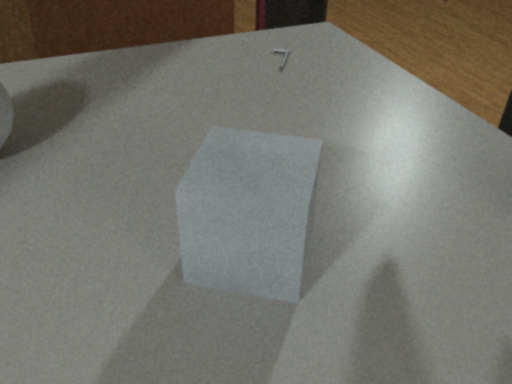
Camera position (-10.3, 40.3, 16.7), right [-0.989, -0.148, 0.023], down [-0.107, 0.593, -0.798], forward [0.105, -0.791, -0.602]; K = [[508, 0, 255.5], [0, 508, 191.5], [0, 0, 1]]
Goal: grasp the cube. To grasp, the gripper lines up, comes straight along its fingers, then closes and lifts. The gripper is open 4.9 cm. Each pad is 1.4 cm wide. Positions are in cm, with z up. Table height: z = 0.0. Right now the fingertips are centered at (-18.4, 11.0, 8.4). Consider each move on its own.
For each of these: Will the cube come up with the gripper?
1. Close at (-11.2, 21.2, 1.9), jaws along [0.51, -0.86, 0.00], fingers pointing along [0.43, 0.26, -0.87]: No
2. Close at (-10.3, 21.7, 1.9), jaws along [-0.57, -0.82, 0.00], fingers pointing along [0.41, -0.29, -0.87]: No
